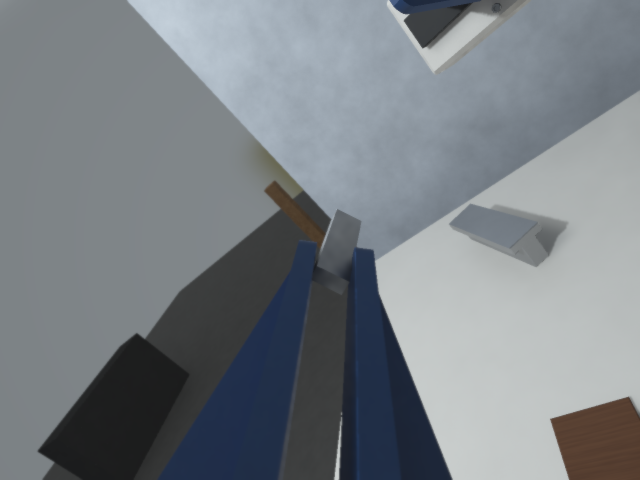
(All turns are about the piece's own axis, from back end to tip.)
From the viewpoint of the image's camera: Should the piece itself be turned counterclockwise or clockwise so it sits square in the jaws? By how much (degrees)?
19° counterclockwise
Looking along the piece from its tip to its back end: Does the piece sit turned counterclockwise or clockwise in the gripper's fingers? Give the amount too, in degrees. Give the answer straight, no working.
19° counterclockwise
